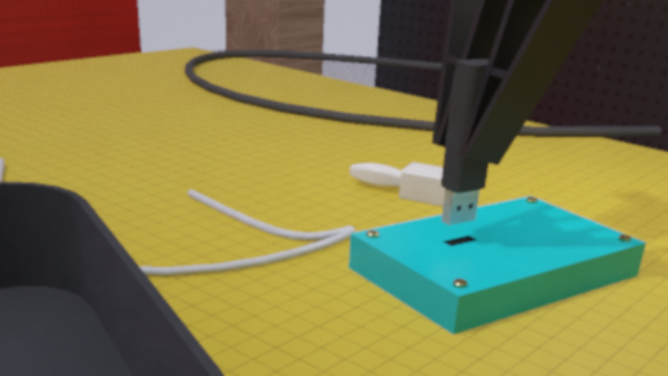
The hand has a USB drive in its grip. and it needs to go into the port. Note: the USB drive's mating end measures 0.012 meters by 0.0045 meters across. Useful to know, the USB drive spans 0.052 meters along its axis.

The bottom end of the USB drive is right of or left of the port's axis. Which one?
Left

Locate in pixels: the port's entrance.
[459, 240]

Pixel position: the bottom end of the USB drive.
[458, 220]

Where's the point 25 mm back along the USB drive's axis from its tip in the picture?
[467, 148]

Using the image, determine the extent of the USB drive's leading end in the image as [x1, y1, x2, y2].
[440, 216, 475, 225]

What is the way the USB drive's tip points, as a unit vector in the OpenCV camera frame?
[-0.05, 0.87, 0.49]

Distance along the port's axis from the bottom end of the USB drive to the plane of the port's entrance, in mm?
7.3 mm

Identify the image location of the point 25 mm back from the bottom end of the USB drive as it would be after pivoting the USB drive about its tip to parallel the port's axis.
[467, 148]

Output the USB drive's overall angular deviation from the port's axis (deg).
0
